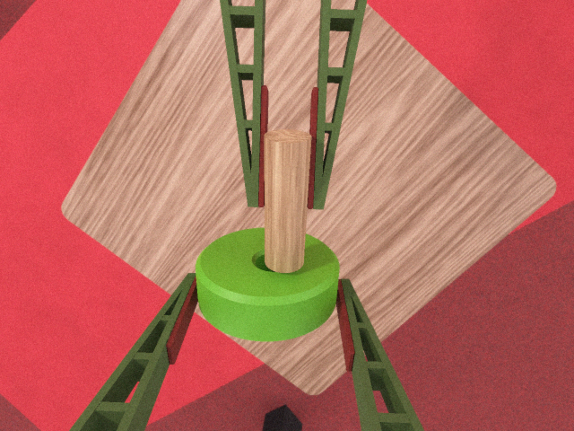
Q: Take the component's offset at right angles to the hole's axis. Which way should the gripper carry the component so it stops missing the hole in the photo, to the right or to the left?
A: It should carry it to the left.

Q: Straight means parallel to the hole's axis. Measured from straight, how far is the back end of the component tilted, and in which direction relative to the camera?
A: 5°, toward the camera

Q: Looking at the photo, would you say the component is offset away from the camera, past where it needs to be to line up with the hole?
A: No

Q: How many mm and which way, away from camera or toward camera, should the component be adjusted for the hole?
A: 5 mm away from the camera.

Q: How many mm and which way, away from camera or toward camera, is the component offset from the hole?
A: 5 mm toward the camera.
